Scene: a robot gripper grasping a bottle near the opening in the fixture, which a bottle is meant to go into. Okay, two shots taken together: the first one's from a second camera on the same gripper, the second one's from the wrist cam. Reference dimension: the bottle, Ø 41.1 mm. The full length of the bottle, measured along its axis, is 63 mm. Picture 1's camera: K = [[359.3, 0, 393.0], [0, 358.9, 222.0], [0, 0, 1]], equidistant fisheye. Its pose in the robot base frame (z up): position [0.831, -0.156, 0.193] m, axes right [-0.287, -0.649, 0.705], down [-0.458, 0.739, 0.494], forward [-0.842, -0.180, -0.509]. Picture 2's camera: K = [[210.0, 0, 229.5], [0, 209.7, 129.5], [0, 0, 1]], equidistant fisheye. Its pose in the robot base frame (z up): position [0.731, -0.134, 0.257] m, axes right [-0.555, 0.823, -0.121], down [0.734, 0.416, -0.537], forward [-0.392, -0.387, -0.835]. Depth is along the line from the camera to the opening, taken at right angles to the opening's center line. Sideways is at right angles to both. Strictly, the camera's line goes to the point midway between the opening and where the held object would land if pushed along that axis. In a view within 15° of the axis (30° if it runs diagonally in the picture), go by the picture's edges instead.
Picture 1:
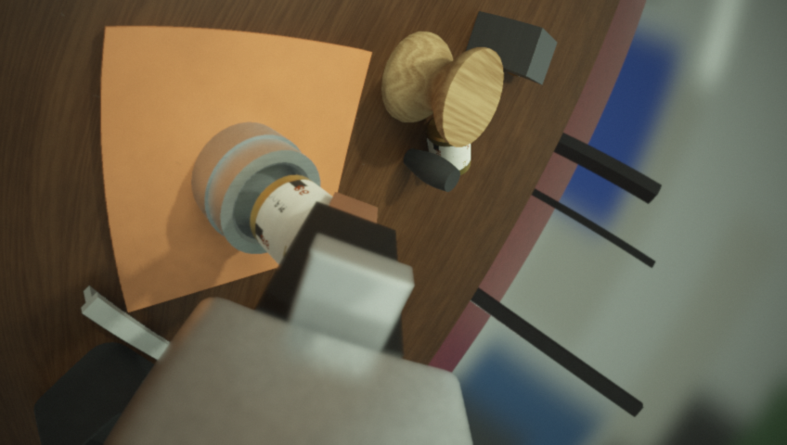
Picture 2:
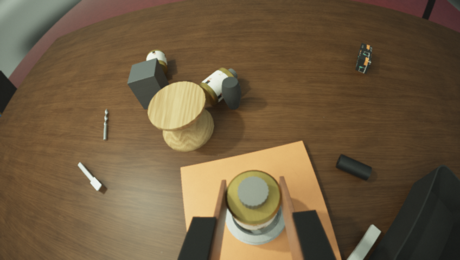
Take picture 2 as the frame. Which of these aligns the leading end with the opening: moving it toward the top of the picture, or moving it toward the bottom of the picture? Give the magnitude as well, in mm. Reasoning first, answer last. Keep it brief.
Leading end at (254, 209), opening at (256, 211)
Gap along the axis ≈ 8.5 mm
Pushed straight in, it lands at (254, 210)
Its miss has a component of 0.5 px toward the top of the picture
Scale that way ≈ 0.99 px/mm
Offset = 0.5 / 0.99 = 0.5 mm
=> 0.5 mm down
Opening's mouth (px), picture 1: (273, 205)
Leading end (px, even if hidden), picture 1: (283, 210)
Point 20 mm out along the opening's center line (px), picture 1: (293, 224)
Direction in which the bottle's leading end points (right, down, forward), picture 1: [-0.71, -0.49, 0.51]
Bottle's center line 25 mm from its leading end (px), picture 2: (254, 203)
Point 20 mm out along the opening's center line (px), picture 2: (256, 207)
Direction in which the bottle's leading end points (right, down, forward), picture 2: [0.12, 0.54, 0.83]
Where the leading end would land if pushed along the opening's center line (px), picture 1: (275, 202)
